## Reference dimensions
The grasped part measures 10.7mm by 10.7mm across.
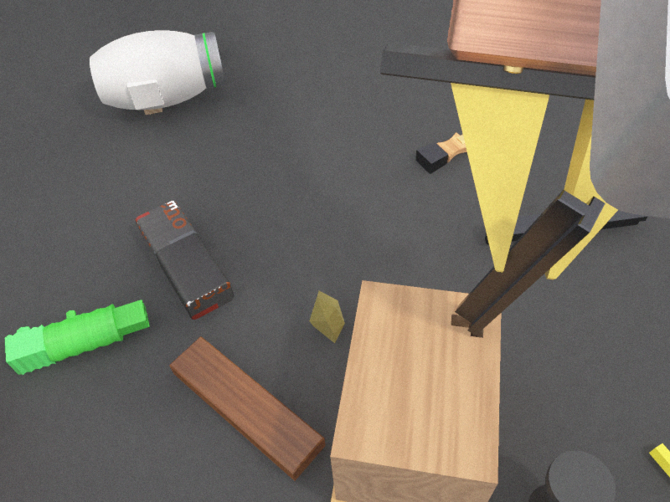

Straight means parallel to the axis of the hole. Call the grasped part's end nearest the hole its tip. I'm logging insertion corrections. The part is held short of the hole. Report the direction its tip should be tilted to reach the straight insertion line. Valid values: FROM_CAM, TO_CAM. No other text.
TO_CAM

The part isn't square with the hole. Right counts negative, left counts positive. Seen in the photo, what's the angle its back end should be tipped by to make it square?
14°

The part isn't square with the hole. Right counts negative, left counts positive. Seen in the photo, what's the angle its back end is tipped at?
-14°

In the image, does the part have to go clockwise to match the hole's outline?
No.

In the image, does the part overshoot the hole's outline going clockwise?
Yes.

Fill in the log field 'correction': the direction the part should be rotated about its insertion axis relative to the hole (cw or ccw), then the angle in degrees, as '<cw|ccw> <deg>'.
ccw 23
